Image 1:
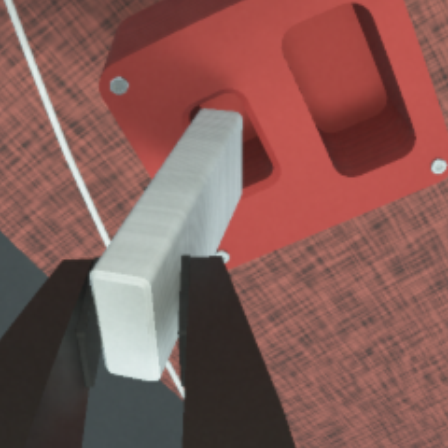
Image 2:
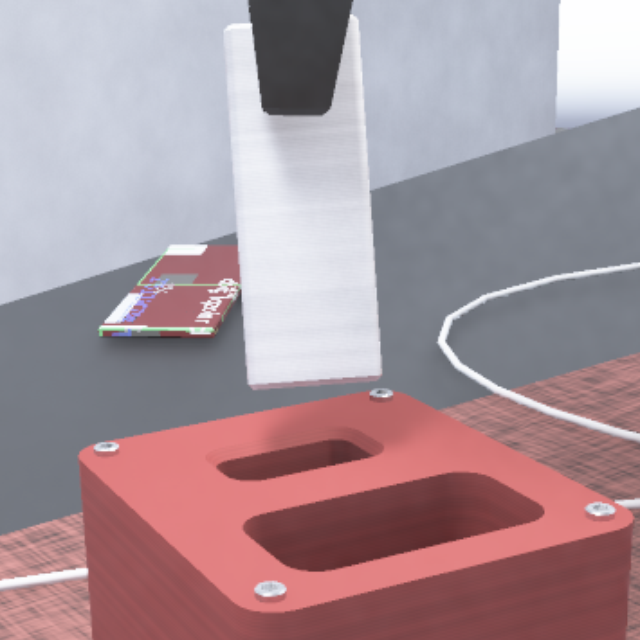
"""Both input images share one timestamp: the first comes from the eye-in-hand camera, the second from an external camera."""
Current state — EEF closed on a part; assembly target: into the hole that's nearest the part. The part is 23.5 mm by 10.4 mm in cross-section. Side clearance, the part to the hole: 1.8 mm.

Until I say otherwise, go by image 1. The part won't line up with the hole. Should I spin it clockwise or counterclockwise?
Spin it 25° counterclockwise.
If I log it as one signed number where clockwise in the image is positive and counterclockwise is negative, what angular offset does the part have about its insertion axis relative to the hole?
25°
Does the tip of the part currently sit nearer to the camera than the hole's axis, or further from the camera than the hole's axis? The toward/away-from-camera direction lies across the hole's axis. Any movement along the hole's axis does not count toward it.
nearer
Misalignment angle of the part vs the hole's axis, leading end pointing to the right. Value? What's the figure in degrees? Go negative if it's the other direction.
18
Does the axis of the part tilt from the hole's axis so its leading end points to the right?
yes
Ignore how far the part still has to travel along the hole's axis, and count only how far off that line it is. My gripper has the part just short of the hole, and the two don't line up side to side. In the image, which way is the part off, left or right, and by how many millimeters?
Left, 2.9 mm
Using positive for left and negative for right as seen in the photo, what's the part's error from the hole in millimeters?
+2.9 mm
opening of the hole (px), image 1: (232, 146)
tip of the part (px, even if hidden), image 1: (221, 153)
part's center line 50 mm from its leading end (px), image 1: (151, 282)
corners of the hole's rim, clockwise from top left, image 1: (184, 114), (235, 91), (278, 177), (230, 198)
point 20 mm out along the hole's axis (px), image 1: (238, 183)
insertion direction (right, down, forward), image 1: [-0.06, -0.60, 0.80]
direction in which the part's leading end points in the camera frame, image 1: [0.25, -0.61, 0.75]
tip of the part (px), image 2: (314, 385)
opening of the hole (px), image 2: (294, 452)
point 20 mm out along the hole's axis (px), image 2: (292, 345)
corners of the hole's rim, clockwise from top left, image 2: (209, 454), (342, 427), (381, 450), (243, 479)
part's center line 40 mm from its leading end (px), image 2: (298, 159)
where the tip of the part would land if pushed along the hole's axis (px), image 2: (315, 445)
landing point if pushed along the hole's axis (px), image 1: (219, 133)
